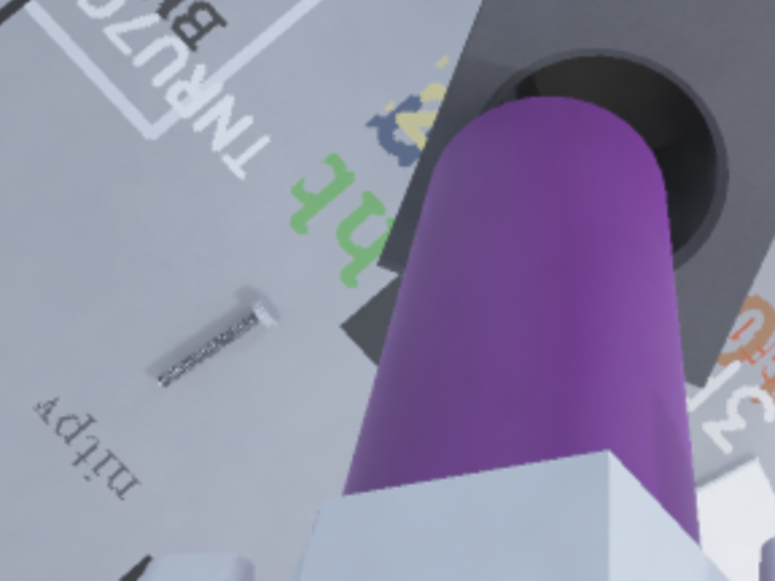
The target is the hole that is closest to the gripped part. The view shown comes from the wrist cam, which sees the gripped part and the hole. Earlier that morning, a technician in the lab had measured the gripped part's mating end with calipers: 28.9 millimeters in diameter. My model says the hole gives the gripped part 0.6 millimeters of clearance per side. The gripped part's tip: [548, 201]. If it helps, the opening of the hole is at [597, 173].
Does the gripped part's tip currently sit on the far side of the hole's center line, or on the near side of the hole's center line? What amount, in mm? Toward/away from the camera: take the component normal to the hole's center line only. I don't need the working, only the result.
Far side, 3.8 mm
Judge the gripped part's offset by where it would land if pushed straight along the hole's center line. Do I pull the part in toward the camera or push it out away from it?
Pull it in toward the camera, 3.8 mm.
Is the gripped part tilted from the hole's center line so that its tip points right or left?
Left
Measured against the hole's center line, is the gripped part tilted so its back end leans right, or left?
Right
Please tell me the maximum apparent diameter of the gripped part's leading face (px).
209 px
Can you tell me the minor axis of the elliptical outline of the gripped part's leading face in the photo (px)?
189 px
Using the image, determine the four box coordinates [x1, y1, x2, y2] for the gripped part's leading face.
[442, 104, 651, 295]
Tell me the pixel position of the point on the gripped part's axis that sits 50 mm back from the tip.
[528, 434]
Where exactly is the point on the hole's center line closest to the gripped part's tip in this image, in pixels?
[594, 185]
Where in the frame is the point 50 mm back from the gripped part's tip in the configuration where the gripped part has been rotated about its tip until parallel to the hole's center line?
[469, 431]
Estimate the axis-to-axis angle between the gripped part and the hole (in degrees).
6°
